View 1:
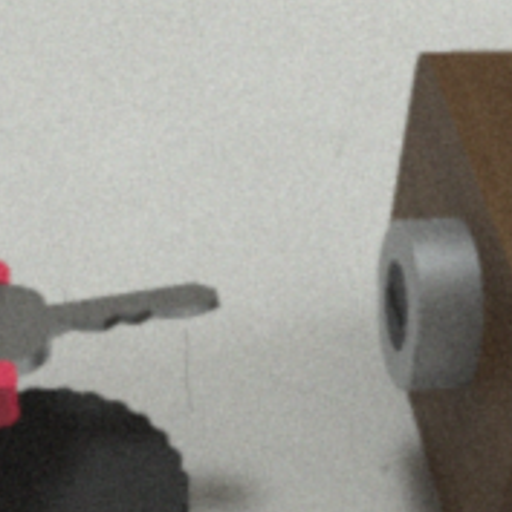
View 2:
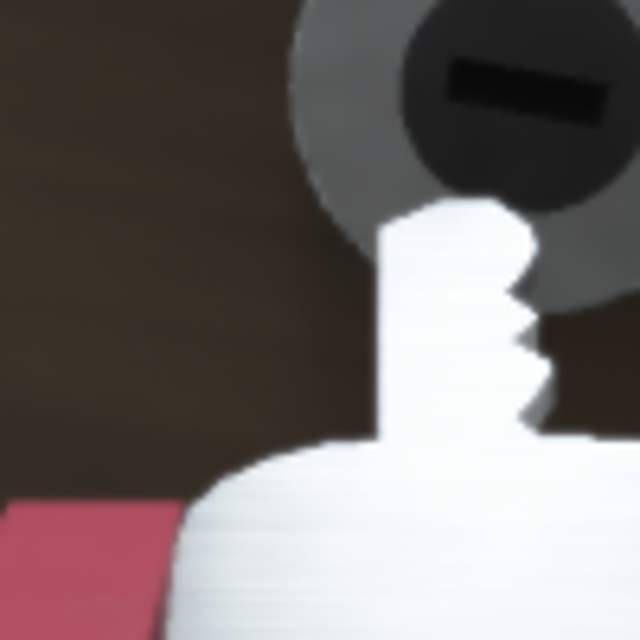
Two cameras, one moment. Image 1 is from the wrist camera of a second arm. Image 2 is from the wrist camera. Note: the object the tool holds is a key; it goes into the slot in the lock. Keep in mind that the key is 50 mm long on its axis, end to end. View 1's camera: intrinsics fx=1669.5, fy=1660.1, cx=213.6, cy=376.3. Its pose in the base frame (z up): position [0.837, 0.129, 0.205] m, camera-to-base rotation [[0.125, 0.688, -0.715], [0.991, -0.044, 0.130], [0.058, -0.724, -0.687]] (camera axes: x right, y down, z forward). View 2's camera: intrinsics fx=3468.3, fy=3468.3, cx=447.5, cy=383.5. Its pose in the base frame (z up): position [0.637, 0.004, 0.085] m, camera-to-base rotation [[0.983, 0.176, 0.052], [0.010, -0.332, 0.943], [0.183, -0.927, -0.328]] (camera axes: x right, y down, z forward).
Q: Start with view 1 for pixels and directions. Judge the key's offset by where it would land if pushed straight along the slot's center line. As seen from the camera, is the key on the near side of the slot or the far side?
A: far
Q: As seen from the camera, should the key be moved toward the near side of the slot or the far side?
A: near
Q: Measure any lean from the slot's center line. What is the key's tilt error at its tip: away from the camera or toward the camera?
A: The tip is off by 2° toward the camera.
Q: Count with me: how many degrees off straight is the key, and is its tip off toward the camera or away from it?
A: 2 degrees, toward the camera.
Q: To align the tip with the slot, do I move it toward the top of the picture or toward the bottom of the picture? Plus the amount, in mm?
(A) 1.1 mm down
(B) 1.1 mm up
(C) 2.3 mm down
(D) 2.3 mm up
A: C
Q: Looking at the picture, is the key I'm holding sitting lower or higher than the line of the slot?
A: higher
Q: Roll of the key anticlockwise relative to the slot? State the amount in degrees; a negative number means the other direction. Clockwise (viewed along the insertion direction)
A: 11
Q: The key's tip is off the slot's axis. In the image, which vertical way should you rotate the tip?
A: Down
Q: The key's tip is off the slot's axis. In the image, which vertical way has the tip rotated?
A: Up
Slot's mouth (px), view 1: [396, 305]
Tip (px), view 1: [217, 297]
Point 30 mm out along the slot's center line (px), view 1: [203, 313]
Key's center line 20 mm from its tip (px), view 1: [88, 317]
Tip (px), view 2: [467, 219]
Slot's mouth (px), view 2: [526, 92]
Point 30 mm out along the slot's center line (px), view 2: [534, 252]
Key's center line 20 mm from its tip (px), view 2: [476, 406]
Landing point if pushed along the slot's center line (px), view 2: [469, 77]
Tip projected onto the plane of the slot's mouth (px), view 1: [392, 291]
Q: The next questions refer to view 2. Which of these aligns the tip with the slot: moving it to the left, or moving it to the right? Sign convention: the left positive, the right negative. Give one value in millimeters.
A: -3.2
